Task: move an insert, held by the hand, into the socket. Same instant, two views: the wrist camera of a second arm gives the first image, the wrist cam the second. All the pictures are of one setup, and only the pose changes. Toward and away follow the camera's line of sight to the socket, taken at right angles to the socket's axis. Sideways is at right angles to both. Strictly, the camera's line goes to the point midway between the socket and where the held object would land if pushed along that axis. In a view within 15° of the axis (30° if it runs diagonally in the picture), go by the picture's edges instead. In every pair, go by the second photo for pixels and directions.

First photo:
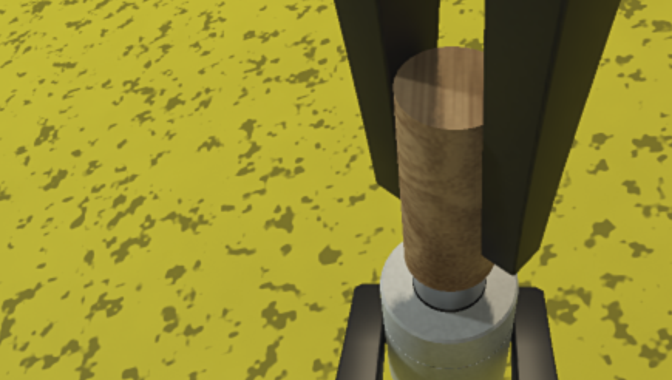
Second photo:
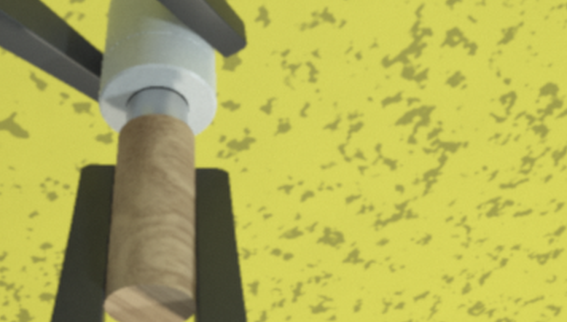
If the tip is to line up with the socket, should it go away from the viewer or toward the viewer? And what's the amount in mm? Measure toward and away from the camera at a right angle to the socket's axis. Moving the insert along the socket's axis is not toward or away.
0.0 mm

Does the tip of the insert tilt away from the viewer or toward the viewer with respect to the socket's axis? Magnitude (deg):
0 deg
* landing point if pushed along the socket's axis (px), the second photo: (157, 107)

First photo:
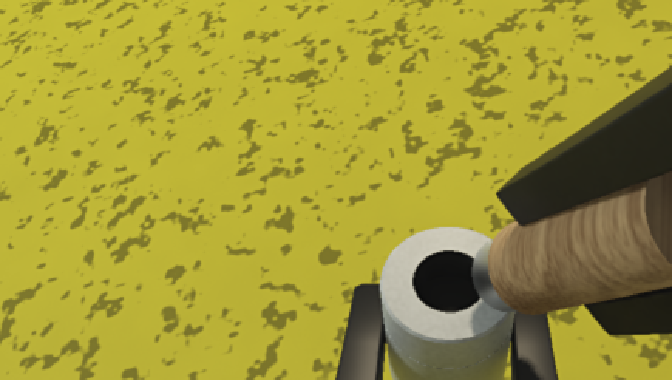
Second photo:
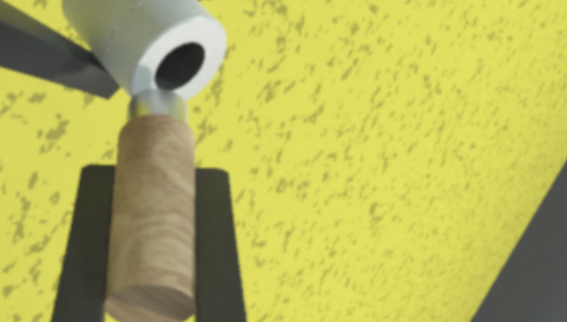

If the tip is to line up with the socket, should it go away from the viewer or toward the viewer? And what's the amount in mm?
0.2 mm toward

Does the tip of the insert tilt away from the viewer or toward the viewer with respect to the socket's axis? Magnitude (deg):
18 deg away
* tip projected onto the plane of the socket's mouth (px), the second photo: (147, 96)

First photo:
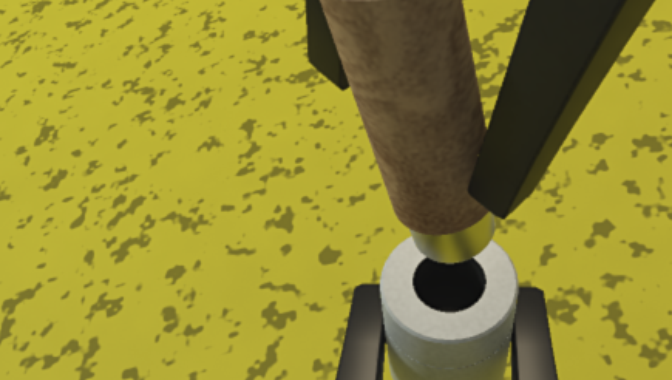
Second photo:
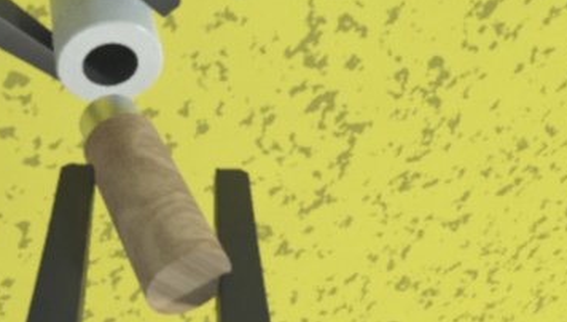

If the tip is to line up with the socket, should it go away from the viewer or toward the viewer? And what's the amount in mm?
2.2 mm away

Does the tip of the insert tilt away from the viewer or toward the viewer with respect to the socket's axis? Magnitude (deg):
3 deg away
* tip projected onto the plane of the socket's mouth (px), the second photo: (97, 57)

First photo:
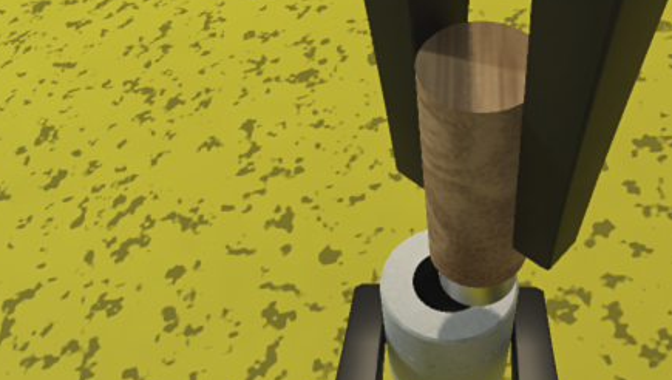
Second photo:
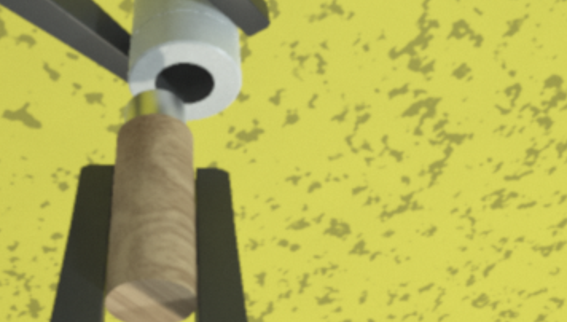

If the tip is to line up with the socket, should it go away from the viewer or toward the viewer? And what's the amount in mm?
0.2 mm away

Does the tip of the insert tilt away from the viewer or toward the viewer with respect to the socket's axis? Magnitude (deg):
2 deg away
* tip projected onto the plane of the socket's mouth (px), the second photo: (156, 82)

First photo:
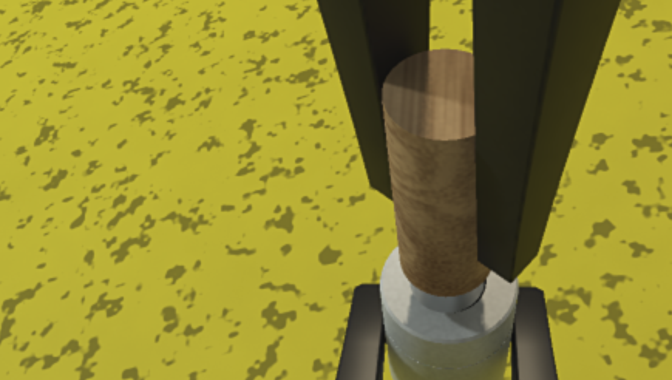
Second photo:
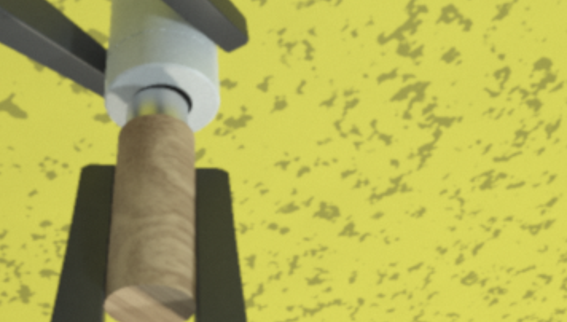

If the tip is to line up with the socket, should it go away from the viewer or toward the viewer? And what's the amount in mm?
1.4 mm away

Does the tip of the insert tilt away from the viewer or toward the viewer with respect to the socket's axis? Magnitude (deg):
2 deg away
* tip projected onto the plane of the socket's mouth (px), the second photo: (157, 98)
